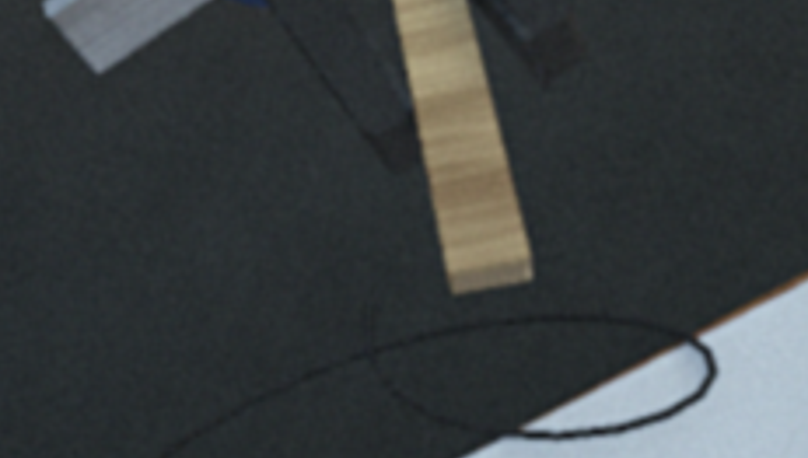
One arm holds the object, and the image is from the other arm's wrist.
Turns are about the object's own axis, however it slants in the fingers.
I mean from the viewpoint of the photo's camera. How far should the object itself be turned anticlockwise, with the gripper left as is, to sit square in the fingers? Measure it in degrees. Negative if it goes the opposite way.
+15
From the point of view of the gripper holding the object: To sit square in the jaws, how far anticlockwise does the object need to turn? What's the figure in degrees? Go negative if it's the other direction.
-15
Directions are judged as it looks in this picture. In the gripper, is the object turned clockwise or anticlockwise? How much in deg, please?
clockwise, 15 deg
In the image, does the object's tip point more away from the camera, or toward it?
toward
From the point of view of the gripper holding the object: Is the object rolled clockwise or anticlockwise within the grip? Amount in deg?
anticlockwise, 15 deg
